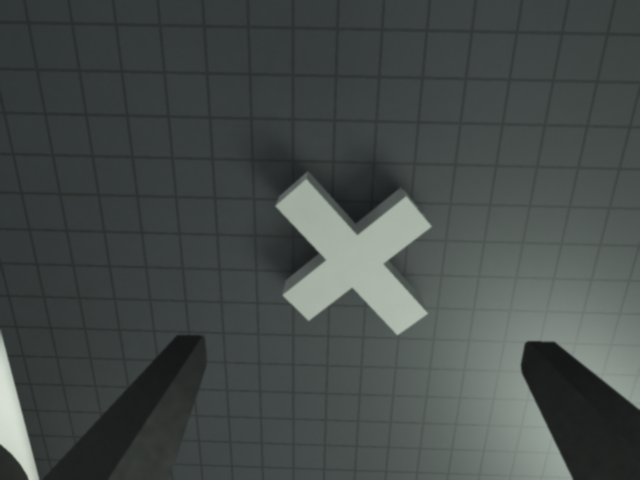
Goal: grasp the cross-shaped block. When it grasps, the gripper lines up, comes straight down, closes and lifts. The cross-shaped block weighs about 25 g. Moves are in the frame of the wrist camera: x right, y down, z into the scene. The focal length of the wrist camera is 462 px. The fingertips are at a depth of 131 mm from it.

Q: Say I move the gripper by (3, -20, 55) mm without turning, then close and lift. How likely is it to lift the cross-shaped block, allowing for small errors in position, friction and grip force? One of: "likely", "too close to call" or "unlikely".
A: too close to call

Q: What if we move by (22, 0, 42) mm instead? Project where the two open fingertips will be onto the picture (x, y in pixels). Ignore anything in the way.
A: (290, 322) and (531, 326)

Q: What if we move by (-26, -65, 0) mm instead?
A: (115, 123) and (430, 125)

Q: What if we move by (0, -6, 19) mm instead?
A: (219, 316) and (496, 320)

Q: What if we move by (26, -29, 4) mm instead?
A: (297, 246) and (606, 250)

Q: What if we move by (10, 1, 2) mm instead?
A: (242, 350) and (554, 355)

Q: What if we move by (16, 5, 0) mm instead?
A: (262, 367) and (579, 373)

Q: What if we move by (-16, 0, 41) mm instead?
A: (191, 322) and (431, 326)
